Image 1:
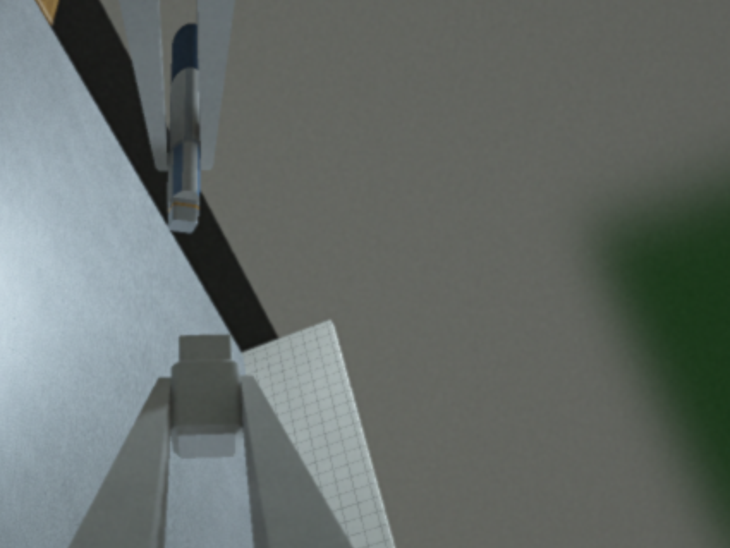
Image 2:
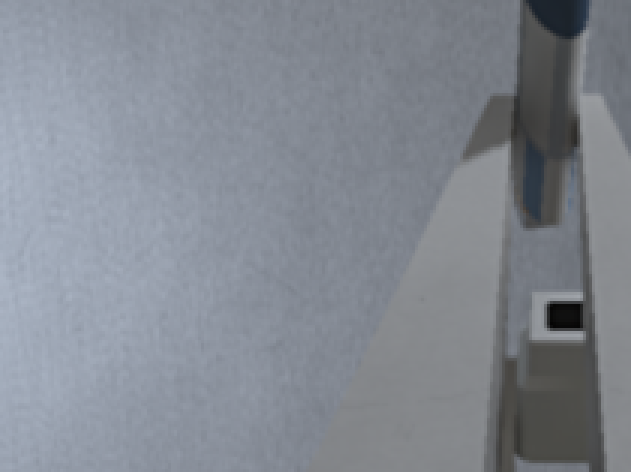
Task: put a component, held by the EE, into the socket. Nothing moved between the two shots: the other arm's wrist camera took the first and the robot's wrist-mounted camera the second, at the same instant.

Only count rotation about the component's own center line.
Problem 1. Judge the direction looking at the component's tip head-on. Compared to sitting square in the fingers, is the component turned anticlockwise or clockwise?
clockwise
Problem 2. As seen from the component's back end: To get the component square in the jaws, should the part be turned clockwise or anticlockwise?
clockwise
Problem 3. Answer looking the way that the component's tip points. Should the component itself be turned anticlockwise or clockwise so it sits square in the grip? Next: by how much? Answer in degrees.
clockwise, 15°
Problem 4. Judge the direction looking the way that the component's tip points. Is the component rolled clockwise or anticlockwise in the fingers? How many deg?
anticlockwise, 15°
